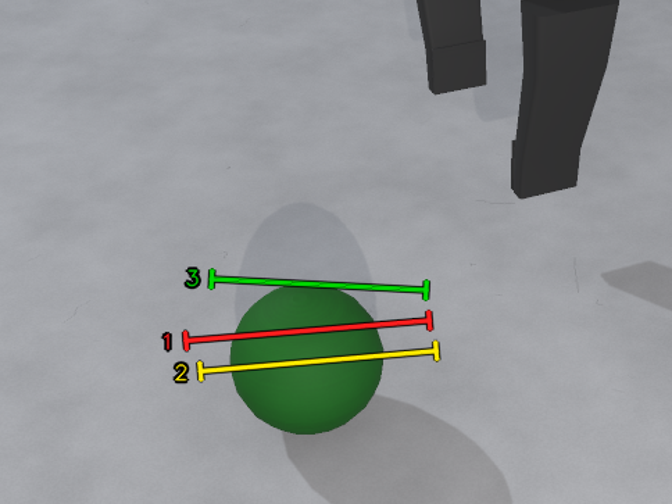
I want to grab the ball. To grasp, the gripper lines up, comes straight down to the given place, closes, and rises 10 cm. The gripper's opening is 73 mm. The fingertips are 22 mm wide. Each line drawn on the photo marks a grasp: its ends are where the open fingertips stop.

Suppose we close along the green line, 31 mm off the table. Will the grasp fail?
Yes.
